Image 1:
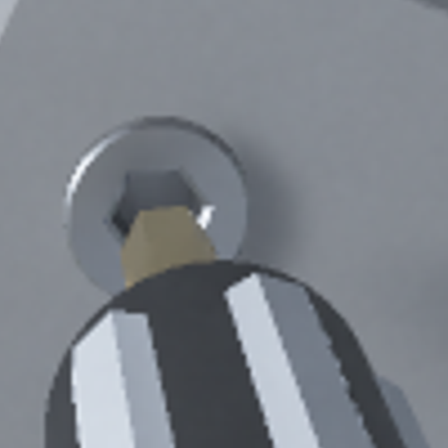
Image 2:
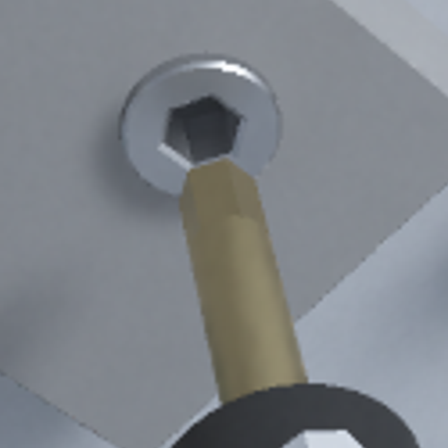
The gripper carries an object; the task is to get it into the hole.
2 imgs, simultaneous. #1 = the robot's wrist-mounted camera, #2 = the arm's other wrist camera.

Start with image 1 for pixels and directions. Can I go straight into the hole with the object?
Yes. It's lined up and straight, so slide it straight in.
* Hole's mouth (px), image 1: (158, 215)
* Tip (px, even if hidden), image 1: (165, 246)
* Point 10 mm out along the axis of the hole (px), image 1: (166, 247)
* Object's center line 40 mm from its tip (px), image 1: (208, 410)
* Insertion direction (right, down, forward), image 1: [-0.19, -0.03, 0.98]
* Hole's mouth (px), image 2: (203, 133)
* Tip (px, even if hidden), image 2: (216, 188)
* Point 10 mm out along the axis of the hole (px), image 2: (216, 190)
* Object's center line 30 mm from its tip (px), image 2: (263, 390)
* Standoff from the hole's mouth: 10 mm
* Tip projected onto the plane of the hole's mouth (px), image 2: (203, 133)
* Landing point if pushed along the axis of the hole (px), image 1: (157, 214)
